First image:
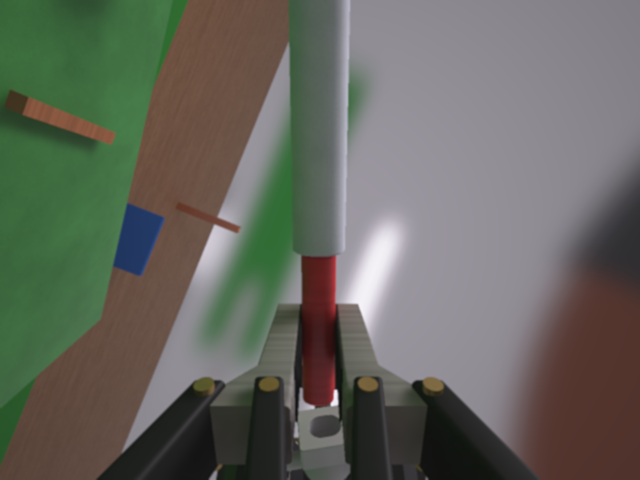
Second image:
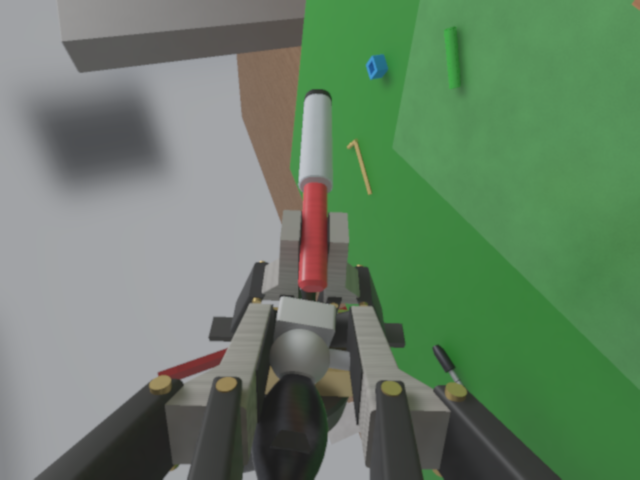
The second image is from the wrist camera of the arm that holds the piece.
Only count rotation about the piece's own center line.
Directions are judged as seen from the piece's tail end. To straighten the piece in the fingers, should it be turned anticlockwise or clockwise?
anticlockwise
